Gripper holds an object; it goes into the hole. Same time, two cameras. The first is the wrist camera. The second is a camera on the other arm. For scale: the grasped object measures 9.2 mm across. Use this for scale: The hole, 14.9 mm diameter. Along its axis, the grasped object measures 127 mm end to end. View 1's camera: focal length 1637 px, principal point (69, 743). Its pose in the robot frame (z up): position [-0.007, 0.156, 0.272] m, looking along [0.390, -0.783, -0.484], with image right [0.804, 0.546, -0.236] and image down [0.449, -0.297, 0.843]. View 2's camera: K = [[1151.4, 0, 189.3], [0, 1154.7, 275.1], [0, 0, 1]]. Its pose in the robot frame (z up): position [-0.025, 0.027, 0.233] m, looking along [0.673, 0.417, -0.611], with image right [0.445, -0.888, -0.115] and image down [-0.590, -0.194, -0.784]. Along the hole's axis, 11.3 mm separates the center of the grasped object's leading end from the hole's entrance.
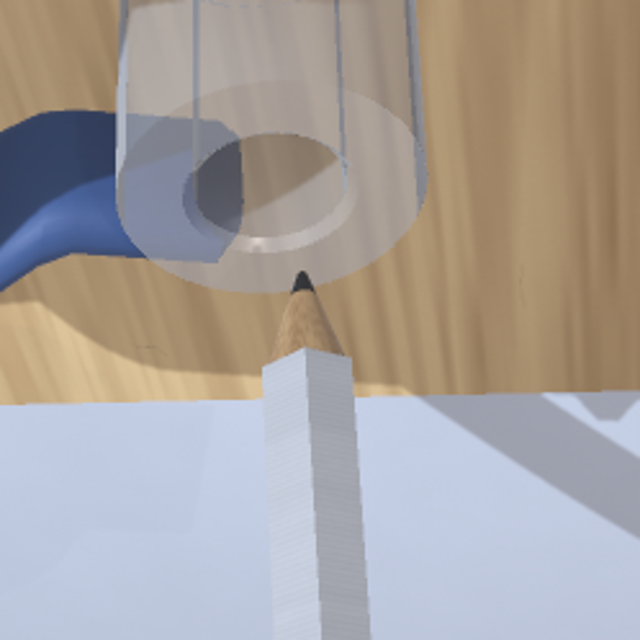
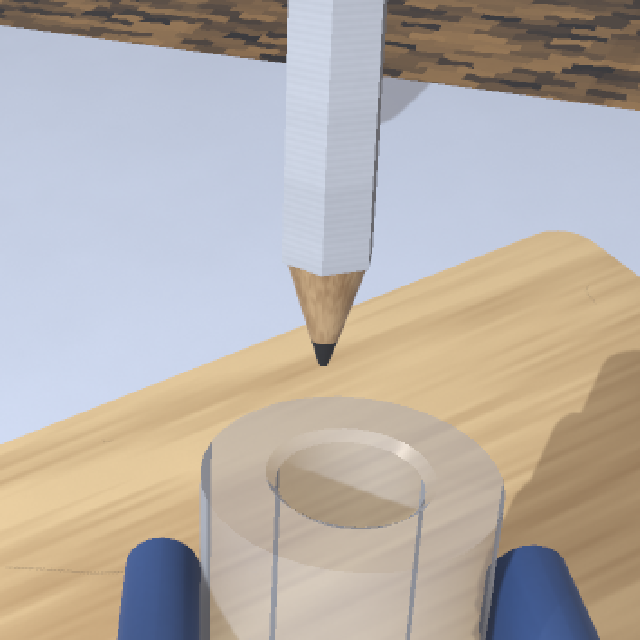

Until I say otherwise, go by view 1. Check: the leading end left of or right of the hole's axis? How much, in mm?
Right, 2.8 mm
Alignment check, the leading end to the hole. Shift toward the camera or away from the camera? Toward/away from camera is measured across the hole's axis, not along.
Away
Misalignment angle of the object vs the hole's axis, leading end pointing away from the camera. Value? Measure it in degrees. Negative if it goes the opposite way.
0
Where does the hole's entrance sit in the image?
(269, 196)
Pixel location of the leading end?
(302, 274)
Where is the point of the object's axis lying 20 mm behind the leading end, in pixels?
(312, 460)
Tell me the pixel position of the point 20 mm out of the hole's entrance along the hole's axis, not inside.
(273, 370)
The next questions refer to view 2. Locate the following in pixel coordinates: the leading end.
(323, 364)
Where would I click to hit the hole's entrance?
(350, 474)
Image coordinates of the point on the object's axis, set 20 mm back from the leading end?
(331, 167)
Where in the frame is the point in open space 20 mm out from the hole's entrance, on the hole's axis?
(363, 293)
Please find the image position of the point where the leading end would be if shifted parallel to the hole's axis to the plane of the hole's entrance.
(317, 462)
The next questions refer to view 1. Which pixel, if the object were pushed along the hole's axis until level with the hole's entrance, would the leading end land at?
(298, 176)
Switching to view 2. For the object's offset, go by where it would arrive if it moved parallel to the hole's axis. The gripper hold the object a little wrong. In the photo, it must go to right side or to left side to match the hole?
Right side
